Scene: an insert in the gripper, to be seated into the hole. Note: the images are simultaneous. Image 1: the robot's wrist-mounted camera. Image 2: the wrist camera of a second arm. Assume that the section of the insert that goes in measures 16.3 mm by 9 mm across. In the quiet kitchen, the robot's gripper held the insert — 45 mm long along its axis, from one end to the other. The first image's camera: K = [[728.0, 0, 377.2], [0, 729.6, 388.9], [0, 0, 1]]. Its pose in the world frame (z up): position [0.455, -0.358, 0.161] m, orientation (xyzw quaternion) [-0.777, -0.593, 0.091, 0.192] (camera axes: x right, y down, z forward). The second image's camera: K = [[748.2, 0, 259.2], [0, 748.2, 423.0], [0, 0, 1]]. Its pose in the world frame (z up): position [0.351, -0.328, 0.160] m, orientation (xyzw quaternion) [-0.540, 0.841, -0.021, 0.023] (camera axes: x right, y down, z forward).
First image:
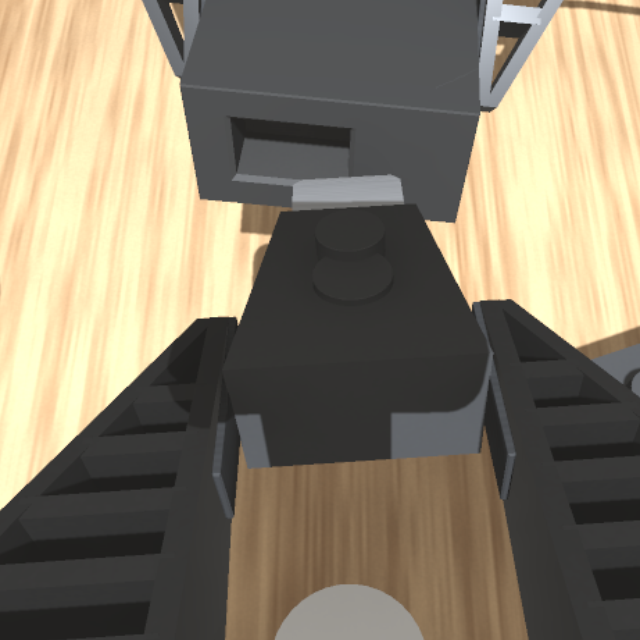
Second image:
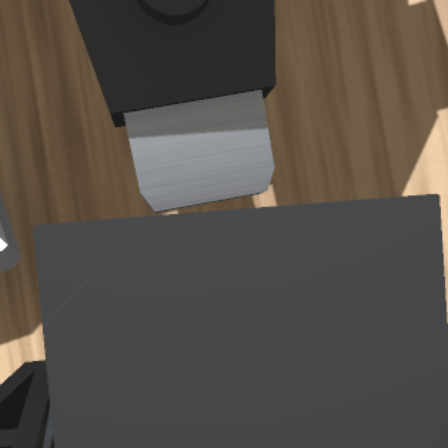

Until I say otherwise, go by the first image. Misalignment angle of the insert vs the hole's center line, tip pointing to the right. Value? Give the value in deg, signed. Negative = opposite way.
-5
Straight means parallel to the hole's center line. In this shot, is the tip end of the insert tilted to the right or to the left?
It's tilted to the left.
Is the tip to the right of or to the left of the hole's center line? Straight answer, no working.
Right
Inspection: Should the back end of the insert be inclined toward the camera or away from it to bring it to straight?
The back end should be inclined 12° away from the camera.
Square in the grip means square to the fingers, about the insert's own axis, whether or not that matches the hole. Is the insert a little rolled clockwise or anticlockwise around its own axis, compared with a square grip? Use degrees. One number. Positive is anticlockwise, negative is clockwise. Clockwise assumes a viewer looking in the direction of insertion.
0
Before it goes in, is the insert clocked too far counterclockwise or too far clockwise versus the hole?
counterclockwise
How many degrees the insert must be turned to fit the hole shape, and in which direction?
6° clockwise
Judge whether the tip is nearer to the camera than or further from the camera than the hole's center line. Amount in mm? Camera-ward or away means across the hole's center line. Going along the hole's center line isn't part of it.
3 mm further
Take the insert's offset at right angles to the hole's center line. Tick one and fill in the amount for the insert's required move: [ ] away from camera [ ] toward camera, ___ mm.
Toward camera, 3 mm
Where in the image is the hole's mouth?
(291, 155)
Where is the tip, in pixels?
(347, 199)
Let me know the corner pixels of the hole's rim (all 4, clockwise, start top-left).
(229, 120), (350, 132), (347, 187), (235, 177)
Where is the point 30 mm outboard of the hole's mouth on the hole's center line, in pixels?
(264, 307)
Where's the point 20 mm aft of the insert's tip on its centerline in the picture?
(352, 278)
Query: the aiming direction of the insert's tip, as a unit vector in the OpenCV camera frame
[-0.06, -0.73, 0.68]
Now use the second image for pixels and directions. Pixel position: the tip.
(209, 202)
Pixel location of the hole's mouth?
(287, 224)
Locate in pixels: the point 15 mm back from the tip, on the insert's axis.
(184, 74)
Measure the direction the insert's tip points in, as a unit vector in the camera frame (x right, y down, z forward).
[0.18, 0.95, 0.27]
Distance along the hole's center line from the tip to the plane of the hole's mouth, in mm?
4 mm
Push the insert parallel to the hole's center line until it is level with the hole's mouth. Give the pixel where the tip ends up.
(211, 236)
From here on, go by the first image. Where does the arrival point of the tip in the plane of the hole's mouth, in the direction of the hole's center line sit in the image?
(349, 180)
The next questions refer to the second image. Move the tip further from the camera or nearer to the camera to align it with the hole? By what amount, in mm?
4 mm nearer
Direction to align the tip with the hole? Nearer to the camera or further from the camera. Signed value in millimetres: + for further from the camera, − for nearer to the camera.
-4
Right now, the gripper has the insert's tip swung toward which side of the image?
Right
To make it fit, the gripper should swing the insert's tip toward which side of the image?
Left
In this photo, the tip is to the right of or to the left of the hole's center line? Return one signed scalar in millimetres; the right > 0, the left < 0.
-9
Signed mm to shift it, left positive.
-9 mm
